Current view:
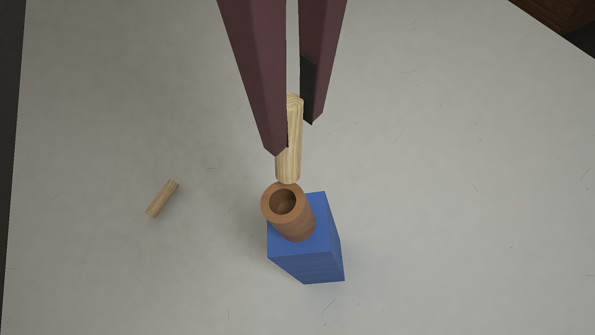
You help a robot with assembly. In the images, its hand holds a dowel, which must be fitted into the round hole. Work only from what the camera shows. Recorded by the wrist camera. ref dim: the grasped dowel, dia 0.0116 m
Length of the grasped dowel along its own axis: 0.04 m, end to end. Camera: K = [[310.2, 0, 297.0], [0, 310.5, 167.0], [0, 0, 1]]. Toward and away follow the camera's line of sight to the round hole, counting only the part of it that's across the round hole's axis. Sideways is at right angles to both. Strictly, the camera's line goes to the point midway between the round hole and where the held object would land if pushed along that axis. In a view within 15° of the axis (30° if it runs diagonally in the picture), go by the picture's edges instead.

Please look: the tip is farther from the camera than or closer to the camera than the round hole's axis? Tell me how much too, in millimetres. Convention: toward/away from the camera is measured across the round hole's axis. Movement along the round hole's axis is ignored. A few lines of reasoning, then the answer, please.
Tip at (287,174), round hole at (282,201)
Gap along the axis ≈ 3.3 mm
Pushed straight in, it lands at (289,177)
Its miss has a component of 17.0 px farther from the camera
Scale that way ≈ 1.92 px/mm
Offset = 17.0 / 1.92 = 8.9 mm
Answer: 8.9 mm farther

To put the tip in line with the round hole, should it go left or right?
left

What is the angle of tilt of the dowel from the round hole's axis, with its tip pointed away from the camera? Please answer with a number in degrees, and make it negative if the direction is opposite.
-7

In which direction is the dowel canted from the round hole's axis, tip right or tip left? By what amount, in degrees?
18° left
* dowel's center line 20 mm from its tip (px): (287,142)
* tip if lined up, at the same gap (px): (280,198)
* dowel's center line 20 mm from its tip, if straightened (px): (276,152)
